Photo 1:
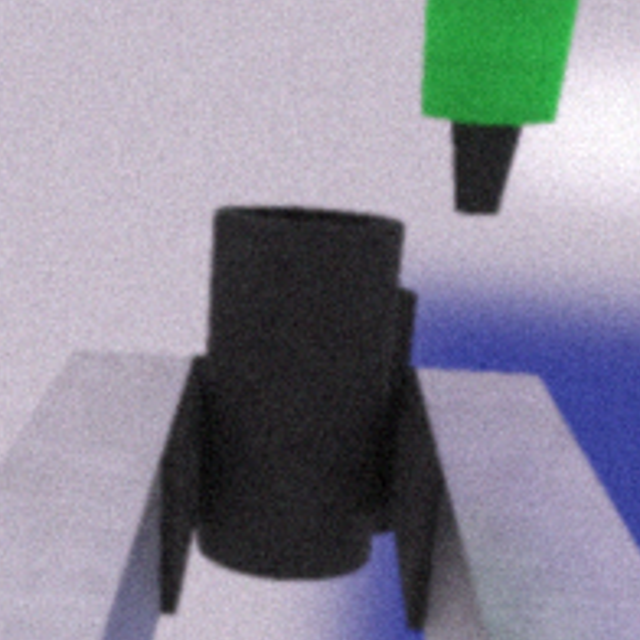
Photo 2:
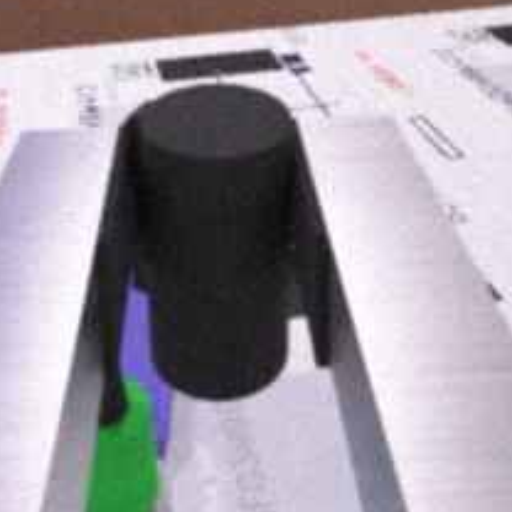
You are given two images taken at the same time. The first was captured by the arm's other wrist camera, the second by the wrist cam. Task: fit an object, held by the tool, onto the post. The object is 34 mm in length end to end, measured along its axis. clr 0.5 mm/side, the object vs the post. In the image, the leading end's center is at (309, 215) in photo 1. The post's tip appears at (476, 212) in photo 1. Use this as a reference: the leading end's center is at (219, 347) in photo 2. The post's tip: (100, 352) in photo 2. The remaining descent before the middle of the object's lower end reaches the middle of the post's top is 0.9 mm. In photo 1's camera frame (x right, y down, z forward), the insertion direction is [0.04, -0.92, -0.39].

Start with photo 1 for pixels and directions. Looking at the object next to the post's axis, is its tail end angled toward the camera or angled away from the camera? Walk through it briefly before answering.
Leading end at (309, 215)
30 mm back along its center line: (286, 507)
If it were straight, that would be at (291, 499)
The difference has a component of 9.3 px toward the camera
At about 3.93 px/mm, that's 9.3 / 3.93 = 2.4 mm
Its tail end leans asin(2.4 / 30) = 5° that way, so its leading end points away from the camera
=> Toward
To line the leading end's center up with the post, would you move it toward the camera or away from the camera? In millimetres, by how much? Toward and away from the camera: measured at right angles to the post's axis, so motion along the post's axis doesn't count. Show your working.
Photo 1: leading end at (309, 215), post at (476, 212)
Photo 2: leading end at (219, 347), post at (100, 352)
Let g be the gap along the axis, d the offset away from photo 1's camera, and s the offset to the right in photo 1
s ≈ -15.9 mm
In photo 1 it looks 1.4 mm out along the axis: 0.99 g - 0.16 d - 0.01 s = 1.4
In photo 2 it looks -1.6 mm out along the axis: 0.79 g + 0.61 d + 0.04 s = -1.6
Solving: g = 0.8 mm, d = -2.6 mm
=> Away, 2.6 mm
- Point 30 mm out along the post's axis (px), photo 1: (442, 496)
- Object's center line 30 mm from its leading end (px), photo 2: (216, 148)
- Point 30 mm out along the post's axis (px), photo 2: (86, 146)
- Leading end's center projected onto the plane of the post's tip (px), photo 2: (219, 353)
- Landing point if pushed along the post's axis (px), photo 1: (310, 206)
